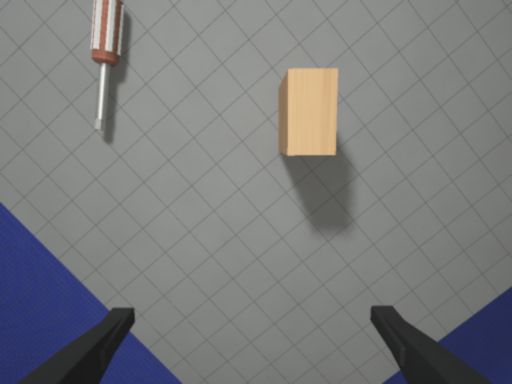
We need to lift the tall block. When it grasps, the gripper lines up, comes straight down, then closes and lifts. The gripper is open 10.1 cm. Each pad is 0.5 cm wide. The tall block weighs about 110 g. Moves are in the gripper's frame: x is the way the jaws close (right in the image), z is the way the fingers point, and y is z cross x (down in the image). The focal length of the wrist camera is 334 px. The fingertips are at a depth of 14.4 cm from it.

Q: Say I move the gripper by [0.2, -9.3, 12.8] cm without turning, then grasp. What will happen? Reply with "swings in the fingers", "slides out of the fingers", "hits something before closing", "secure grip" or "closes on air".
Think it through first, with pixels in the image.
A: Open fingertips: [189, 115] and [320, 115]
Their height above the table: 6.7 cm
Way in: a finger hits the tall block at [328, 108].
Answer: hits something before closing

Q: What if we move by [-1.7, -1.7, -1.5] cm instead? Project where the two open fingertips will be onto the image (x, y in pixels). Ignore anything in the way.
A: [73, 293] and [340, 291]

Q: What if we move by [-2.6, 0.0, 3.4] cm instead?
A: [108, 281] and [298, 280]

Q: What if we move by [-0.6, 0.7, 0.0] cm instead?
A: [121, 330] and [355, 328]

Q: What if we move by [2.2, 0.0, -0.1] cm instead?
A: [185, 315] and [421, 314]
